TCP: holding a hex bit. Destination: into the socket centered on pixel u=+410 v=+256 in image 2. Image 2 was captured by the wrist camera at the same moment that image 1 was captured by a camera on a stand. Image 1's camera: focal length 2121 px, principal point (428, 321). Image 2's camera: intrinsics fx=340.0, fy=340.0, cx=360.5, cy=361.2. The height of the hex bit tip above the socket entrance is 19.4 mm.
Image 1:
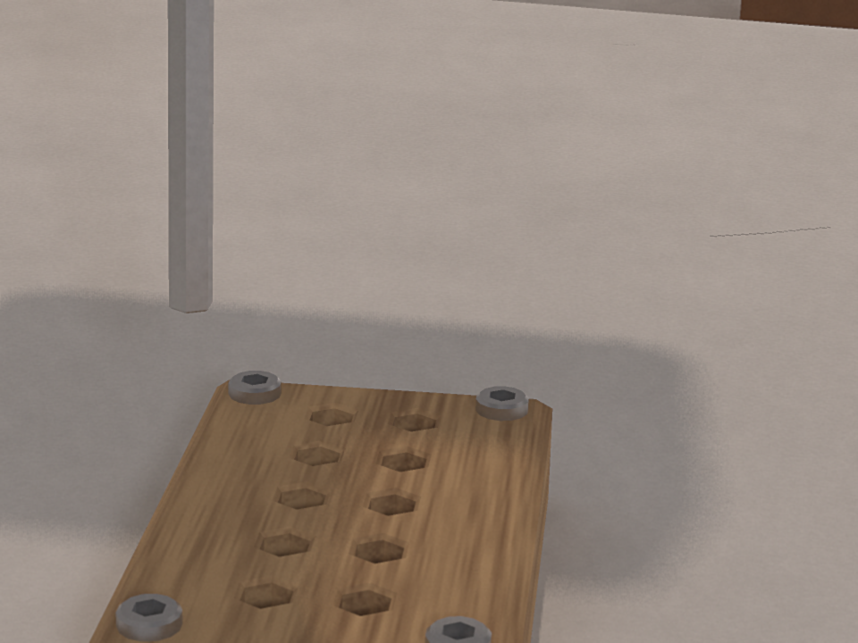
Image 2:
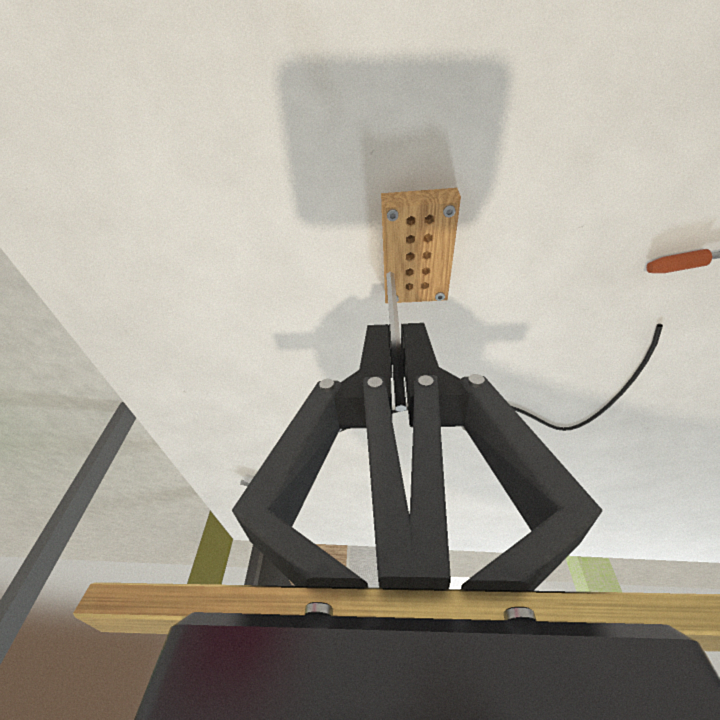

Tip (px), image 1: (190, 306)
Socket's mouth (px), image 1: (301, 495)
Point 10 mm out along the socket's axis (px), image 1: (301, 406)
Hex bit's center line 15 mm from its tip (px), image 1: (190, 163)
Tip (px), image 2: (390, 275)
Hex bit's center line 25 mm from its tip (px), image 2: (392, 304)
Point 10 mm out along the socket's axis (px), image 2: (411, 266)
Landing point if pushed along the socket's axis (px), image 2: (389, 255)
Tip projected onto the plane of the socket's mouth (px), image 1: (194, 480)

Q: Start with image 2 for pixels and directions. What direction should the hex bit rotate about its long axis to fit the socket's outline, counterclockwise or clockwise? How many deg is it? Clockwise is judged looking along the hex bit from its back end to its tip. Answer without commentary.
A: 0 deg

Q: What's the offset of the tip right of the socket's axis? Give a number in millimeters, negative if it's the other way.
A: -11.4

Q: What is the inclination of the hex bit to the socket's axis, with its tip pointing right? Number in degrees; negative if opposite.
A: -1

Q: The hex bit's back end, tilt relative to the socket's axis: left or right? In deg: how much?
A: 1 deg right

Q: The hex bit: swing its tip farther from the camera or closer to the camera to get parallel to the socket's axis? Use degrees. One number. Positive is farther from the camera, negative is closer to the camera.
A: -1

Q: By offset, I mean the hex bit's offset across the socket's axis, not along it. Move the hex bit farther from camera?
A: Yes

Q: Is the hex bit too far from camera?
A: No

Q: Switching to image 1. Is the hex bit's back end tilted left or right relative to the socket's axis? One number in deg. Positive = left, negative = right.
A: -1

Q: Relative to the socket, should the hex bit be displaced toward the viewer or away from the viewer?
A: Toward the viewer

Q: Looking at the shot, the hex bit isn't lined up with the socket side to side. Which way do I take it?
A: Right

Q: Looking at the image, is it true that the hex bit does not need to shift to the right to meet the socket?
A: No
